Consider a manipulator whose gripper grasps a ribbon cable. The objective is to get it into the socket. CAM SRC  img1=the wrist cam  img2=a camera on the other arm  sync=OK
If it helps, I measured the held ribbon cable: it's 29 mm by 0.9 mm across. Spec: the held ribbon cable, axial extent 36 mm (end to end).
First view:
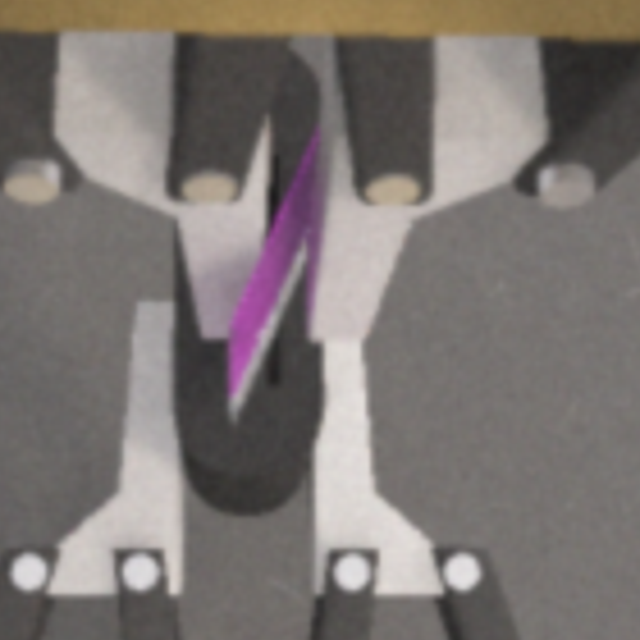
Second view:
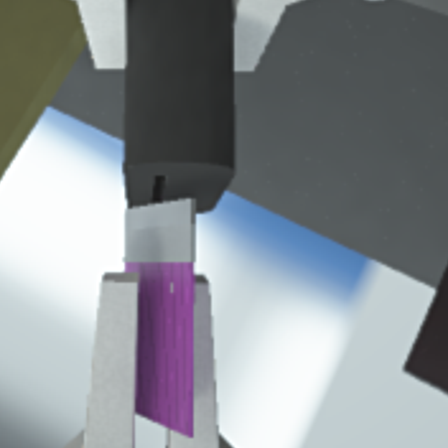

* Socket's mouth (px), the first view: [273, 267]
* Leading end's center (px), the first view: [277, 314]
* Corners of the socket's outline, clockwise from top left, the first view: [266, 153], [279, 153], [280, 384], [266, 384]
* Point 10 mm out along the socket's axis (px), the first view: [275, 242]
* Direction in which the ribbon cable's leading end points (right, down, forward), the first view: [-0.03, 0.29, 0.96]
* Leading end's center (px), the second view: [156, 204]
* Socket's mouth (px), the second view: [158, 191]
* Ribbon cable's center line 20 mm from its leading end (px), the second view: [154, 322]
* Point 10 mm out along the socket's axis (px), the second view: [158, 245]
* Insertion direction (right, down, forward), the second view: [0.01, -0.96, 0.30]
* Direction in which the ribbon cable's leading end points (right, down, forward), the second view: [0.02, -0.97, 0.22]
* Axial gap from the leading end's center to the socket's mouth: 3.5 mm
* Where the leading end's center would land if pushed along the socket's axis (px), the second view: [157, 184]
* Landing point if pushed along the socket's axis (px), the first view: [277, 321]
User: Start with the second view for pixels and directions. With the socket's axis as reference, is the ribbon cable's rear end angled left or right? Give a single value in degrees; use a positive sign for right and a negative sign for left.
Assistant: 0
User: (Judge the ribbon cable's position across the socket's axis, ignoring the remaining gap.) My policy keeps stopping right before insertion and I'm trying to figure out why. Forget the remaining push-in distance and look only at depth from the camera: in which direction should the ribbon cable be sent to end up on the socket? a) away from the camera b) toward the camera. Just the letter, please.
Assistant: a
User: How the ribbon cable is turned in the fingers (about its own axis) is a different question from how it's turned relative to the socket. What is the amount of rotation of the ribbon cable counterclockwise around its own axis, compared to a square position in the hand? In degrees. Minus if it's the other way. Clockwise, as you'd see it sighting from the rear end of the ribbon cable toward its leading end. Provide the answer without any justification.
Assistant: -23
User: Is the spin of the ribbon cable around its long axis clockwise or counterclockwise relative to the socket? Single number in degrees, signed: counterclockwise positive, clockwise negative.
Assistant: -23
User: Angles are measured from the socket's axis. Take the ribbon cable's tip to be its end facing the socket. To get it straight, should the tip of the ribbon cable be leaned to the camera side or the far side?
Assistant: Lean it 4° to the far side.
